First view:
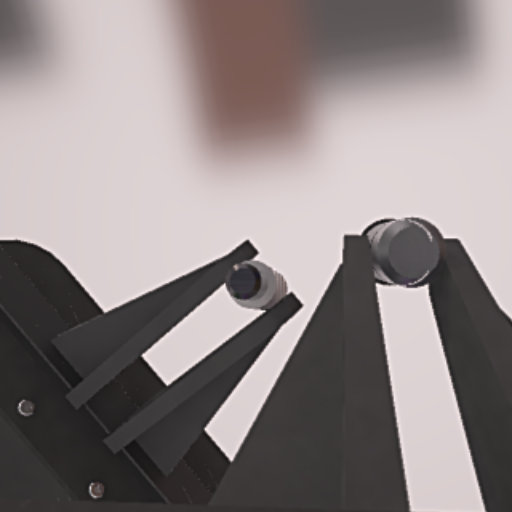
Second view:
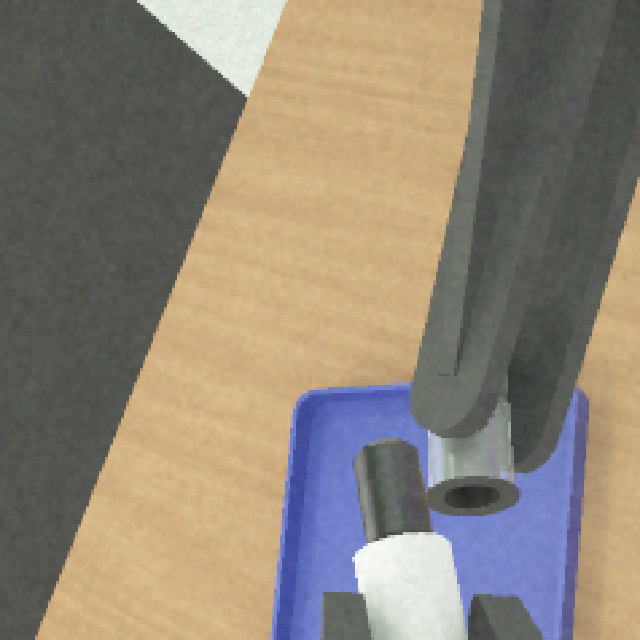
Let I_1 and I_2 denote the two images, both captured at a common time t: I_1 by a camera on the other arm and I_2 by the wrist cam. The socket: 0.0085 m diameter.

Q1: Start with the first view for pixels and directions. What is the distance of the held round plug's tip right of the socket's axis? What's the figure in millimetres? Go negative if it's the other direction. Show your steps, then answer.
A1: Tip at (242, 281), socket at (389, 252)
Gap along the axis ≈ 6.8 mm
Pushed straight in, it lands at (240, 282)
Its miss has a component of 149.0 px left
Scale that way ≈ 4.69 px/mm
Offset = 149.0 / 4.69 = 31.8 mm
Answer: -31.8
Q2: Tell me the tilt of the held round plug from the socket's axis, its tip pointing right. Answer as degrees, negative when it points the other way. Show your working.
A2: Tip at (242, 281)
50 mm back along its center line: (269, 290)
If it were straight, that would be at (252, 273)
The difference has a component of 17.1 px right
At about 3.41 px/mm, that's 17.1 / 3.41 = 5.0 mm
Its rear end leans asin(5.0 / 50) = 6° that way, so its tip points left
Answer: -6
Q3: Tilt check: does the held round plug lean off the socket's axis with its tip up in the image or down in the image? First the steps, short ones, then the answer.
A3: Tip at (242, 281)
50 mm back along its center line: (269, 290)
If it were straight, that would be at (252, 273)
The difference has a component of 17.5 px down in the image
At about 3.4 px/mm, that's 17.5 / 3.4 = 5.1 mm
Its rear end leans asin(5.1 / 50) = 6° that way, so its tip points up in the image
Answer: Up
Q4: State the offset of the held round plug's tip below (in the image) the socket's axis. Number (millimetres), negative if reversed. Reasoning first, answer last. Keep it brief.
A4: Tip at (242, 281), socket at (389, 252)
Gap along the axis ≈ 6.8 mm
Pushed straight in, it lands at (240, 282)
Its miss has a component of 30.1 px down in the image
Scale that way ≈ 4.7 px/mm
Offset = 30.1 / 4.7 = 6.4 mm
Answer: 6.4
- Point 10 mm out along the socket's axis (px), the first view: (382, 251)
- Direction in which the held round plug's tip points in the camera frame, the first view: [-0.02, -0.14, -0.99]
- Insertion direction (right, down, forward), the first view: [0.08, -0.04, -1.00]
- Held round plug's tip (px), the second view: (384, 448)
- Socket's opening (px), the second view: (471, 497)
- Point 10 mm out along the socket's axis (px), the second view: (474, 558)
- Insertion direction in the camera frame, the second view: [0.01, -0.93, 0.36]
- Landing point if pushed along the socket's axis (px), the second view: (383, 400)
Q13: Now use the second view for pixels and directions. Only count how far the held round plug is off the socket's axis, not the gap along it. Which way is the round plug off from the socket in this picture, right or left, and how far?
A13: Left, 11.7 mm
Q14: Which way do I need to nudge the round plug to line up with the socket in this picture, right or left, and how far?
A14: Right, 11.7 mm
